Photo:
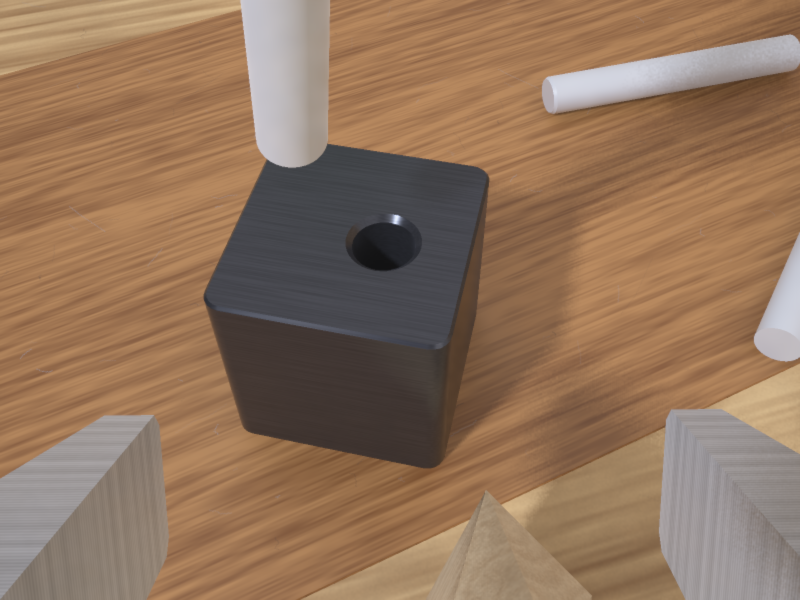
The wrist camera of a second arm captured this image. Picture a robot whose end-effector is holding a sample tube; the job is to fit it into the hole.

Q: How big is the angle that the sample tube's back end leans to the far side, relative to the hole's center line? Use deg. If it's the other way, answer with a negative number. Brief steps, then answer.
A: If it were straight, the sample tube would be seen about 49° from end-on
It's seen about 35° from end-on
Its back end leans 49 - 35 = 14° to the near side, so its lower end points to the far side
Final answer: -14
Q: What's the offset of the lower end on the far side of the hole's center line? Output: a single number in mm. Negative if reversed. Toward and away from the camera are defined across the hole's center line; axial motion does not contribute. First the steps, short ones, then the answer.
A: Lower end at [292, 140], hole at [383, 241]
Gap along the axis ≈ 41.1 mm
Pushed straight in, it lands at [312, 284]
Its miss has a component of 36.4 px to the near side
Scale that way ≈ 3.46 px/mm
Offset = 36.4 / 3.46 = 10.5 mm
Final answer: -10.5
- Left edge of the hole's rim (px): [351, 244]
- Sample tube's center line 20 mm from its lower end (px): [288, 67]
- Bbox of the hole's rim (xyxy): [351, 218, 415, 266]
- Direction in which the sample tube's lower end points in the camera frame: [-0.09, 0.41, 0.91]
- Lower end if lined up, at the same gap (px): [378, 96]
